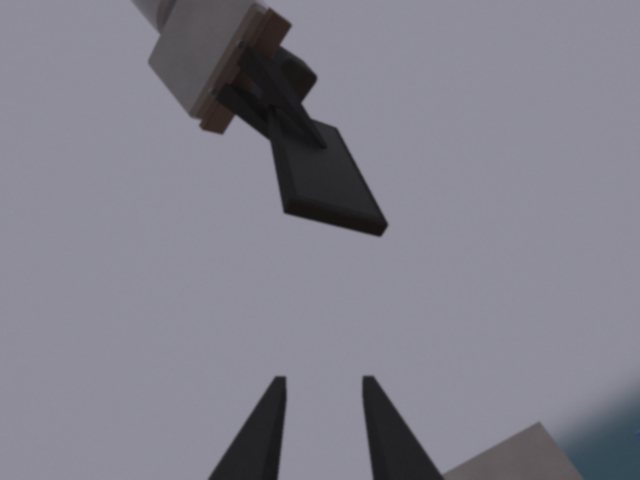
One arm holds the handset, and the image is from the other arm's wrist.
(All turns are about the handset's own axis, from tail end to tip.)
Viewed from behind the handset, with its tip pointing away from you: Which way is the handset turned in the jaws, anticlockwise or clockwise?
Clockwise
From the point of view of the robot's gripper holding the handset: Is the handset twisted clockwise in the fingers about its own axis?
Yes
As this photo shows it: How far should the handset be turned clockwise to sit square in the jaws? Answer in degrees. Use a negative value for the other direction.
15
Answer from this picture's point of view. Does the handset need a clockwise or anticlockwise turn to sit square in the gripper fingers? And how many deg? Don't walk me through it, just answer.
15° clockwise
